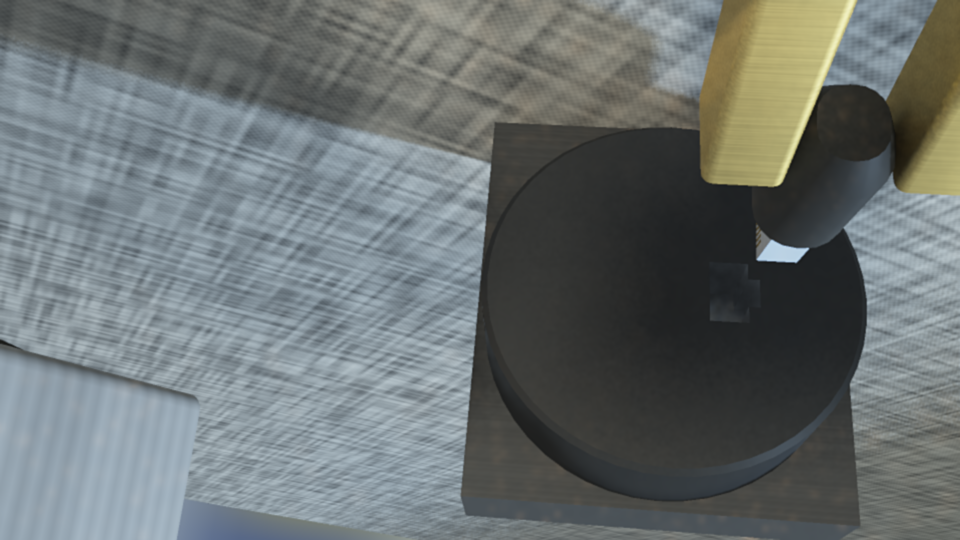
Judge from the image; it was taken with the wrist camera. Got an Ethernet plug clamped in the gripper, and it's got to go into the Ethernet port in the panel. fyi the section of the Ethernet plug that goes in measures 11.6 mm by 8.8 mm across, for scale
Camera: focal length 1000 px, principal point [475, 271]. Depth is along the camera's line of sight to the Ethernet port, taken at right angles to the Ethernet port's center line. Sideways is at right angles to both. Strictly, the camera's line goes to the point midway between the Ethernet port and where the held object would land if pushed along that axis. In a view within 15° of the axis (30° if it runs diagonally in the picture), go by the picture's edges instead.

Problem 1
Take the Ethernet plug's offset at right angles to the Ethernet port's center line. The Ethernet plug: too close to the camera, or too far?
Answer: Too far

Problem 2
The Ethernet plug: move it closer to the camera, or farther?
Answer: Closer

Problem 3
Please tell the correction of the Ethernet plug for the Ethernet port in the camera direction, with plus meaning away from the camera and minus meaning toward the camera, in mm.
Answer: -1.9 mm

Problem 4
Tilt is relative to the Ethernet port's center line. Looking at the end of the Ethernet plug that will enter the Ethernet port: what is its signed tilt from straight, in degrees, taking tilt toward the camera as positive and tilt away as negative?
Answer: -9.0°

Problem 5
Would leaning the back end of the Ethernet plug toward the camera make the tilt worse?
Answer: Yes

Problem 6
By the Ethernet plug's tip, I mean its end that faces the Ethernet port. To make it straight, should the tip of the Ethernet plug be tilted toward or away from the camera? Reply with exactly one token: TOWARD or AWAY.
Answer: TOWARD

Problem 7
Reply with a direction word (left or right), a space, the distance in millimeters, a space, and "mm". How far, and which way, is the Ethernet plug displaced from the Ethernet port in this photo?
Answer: right 2.8 mm

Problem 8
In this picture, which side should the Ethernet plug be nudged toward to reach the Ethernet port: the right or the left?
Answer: It should be nudged toward the left.

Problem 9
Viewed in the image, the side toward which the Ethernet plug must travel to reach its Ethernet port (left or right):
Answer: Left

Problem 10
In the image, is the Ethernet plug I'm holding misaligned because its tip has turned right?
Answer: No

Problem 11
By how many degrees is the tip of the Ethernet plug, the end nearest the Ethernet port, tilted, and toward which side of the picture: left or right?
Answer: 3.7° to the left
